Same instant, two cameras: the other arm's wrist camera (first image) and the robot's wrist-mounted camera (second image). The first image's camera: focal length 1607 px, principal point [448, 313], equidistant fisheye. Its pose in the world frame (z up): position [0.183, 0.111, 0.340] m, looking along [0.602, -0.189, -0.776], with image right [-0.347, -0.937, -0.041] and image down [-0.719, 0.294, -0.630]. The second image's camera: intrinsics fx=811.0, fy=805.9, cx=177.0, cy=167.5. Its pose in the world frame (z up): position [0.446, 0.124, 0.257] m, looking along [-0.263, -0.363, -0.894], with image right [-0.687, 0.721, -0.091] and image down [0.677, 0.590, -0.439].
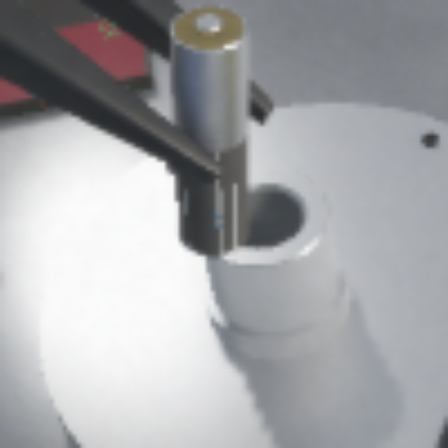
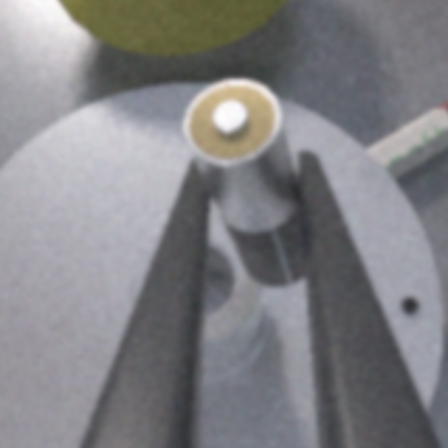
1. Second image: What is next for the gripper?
Swing the gripped battery's top 8 deg right and 4 deg toward the camera, pivoting on its tip. Shift the gripped battery 17.2 mm left. Then push it straight in.
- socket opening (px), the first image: [262, 216]
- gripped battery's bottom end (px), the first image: [213, 234]
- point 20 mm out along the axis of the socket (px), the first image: [250, 149]
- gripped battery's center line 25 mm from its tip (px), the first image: [210, 135]
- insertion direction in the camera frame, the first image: [0.04, 0.63, 0.78]
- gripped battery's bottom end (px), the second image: [277, 254]
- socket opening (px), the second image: [194, 278]
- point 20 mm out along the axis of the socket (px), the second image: [186, 245]
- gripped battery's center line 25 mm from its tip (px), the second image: [258, 197]
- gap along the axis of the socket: 12.1 mm
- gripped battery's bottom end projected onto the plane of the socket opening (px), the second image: [276, 274]
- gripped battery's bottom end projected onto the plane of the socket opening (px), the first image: [222, 273]
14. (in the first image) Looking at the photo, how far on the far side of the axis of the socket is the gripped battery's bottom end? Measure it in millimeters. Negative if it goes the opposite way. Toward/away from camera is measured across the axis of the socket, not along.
-13.5
